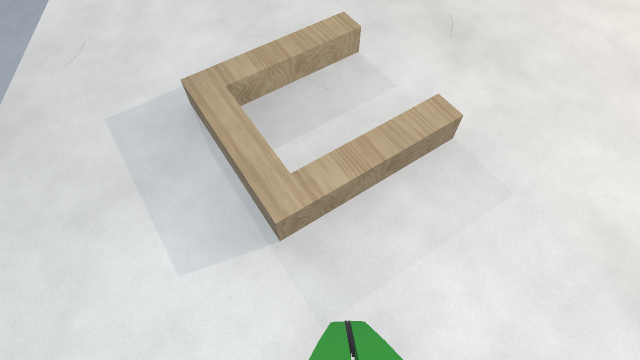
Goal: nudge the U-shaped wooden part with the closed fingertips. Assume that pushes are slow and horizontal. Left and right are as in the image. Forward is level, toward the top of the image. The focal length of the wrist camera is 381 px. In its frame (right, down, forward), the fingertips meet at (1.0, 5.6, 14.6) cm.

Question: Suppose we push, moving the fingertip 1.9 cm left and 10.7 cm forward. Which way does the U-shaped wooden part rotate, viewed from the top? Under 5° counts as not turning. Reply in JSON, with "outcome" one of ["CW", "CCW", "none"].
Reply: {"outcome": "none"}

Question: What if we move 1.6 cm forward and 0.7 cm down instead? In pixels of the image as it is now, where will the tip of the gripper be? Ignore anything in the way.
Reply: (345, 287)

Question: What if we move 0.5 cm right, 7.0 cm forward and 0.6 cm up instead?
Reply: (353, 165)

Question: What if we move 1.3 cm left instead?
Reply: (312, 325)

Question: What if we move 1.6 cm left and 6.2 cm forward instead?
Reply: (308, 186)

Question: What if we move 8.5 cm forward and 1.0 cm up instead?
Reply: (341, 135)
